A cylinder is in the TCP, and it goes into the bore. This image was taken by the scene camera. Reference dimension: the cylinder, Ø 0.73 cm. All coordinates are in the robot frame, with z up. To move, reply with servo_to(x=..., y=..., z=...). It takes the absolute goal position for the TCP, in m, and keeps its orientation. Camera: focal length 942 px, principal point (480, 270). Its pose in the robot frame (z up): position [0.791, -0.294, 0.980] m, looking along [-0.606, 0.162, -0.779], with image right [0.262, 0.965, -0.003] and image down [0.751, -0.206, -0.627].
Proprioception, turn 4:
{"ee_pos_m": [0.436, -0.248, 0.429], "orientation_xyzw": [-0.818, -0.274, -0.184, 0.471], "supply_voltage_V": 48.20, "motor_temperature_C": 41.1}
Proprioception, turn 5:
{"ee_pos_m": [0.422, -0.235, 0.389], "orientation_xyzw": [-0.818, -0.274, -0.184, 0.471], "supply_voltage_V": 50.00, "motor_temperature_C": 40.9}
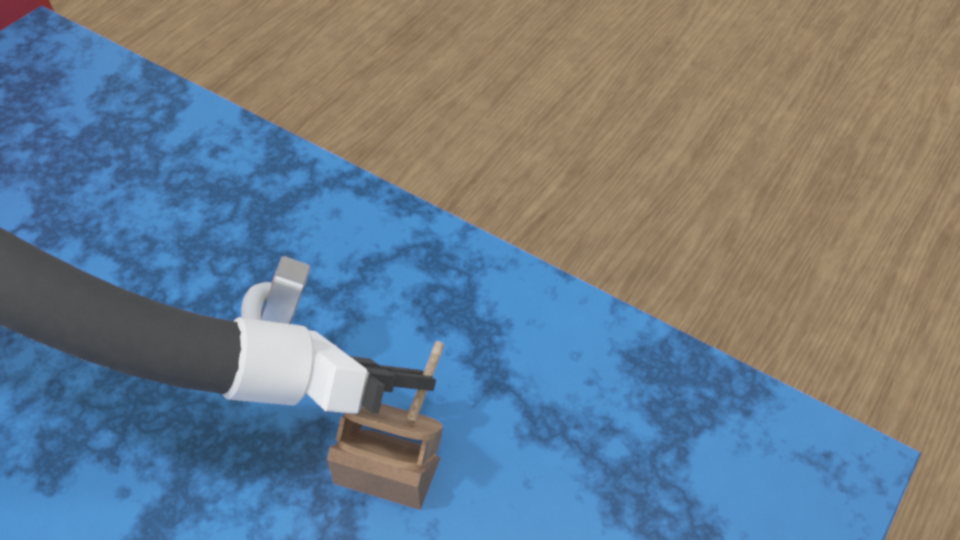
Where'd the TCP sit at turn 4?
[0.436, -0.248, 0.429]
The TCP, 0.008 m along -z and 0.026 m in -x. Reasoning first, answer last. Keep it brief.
Now at [0.422, -0.235, 0.389]
Move by [-0.026, 0.000, -0.008]
x: 0.422 - 0.026 = 0.396
y: -0.235 + 0.000 = -0.235
z: 0.389 - 0.008 = 0.381
Answer: servo_to(x=0.396, y=-0.235, z=0.381)
